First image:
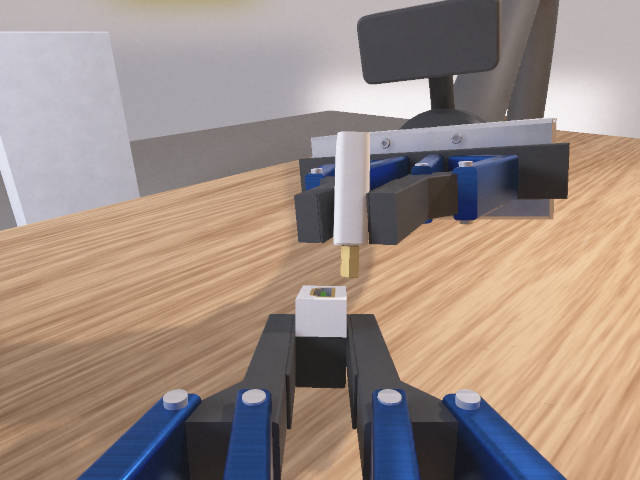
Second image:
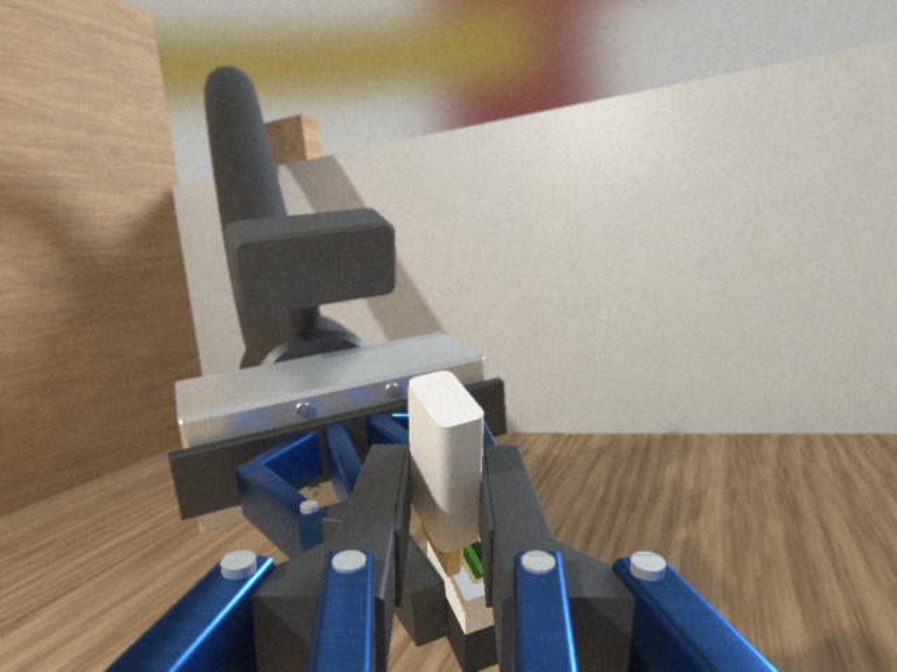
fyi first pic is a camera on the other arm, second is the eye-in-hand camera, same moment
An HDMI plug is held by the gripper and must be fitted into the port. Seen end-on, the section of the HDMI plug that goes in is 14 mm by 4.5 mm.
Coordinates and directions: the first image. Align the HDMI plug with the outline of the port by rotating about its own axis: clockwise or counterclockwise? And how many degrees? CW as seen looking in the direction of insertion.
2° clockwise
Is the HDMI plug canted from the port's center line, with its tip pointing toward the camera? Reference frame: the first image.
yes
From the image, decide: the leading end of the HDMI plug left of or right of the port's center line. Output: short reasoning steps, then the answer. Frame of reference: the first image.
Tip at (348, 276), port at (322, 292)
Gap along the axis ≈ 4.5 mm
Pushed straight in, it lands at (348, 291)
Its miss has a component of 25.8 px right
Scale that way ≈ 3.44 px/mm
Offset = 25.8 / 3.44 = 7.5 mm
Final answer: right
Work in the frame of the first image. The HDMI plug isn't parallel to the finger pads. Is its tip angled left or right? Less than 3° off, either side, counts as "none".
none
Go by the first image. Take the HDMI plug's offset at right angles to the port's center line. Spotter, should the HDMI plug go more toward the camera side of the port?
Yes
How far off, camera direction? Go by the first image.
1.1 mm too far from the camera.
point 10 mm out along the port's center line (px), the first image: (323, 257)
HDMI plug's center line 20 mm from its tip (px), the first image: (350, 207)
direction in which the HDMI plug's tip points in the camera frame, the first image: [-0.03, 1.00, -0.02]
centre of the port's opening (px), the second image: (473, 552)
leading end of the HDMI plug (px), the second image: (443, 550)
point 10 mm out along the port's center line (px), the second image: (473, 517)
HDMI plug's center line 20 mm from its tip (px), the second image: (444, 480)
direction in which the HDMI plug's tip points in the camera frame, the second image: [-0.01, 0.87, 0.49]
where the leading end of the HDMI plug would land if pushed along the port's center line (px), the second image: (443, 565)
